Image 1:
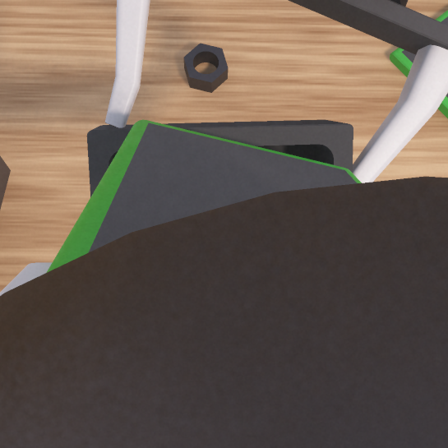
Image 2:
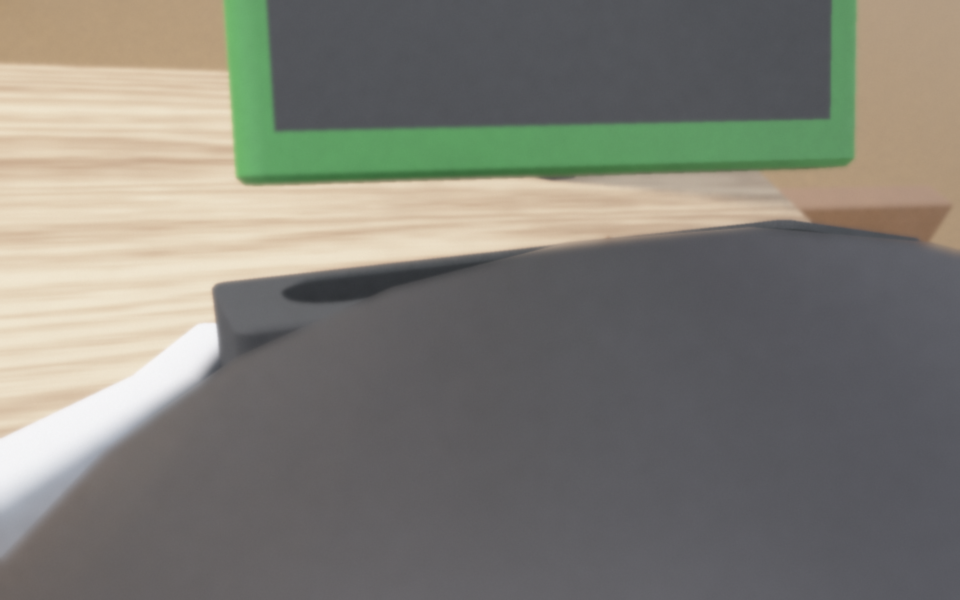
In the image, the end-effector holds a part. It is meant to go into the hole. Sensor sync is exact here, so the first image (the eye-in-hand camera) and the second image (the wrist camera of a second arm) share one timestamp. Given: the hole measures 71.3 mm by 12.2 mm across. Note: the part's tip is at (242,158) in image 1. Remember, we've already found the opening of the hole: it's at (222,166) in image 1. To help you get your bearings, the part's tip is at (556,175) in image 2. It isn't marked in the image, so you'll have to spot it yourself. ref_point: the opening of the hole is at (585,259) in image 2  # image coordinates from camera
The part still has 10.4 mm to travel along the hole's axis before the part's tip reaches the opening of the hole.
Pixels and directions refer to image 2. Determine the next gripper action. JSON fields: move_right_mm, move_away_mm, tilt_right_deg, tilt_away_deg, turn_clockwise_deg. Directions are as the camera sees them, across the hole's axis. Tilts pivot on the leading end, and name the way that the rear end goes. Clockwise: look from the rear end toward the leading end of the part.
{"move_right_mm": 3.2, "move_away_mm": 5.5, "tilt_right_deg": 0, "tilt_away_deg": -7, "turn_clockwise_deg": -15}
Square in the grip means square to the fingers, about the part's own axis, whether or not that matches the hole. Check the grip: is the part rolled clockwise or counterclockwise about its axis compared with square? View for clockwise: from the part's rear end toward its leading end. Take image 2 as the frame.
clockwise
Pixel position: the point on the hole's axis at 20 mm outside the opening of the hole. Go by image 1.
(227,173)
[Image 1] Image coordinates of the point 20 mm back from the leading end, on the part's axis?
(247,173)
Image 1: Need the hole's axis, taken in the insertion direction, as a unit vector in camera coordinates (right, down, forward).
[-0.06, -0.22, 0.97]
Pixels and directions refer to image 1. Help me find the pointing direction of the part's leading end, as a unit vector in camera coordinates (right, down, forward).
[-0.01, -0.33, 0.94]
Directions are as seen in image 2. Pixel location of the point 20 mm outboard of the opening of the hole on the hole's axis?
(583,85)
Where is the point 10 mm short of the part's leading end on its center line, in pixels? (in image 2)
(554,83)
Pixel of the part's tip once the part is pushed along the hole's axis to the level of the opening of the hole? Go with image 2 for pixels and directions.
(558,269)
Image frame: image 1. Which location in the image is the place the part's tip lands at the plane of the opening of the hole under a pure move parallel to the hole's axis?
(239,155)
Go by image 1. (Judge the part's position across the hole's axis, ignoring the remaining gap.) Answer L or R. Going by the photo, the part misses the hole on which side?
R
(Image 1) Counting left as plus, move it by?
5.4 mm
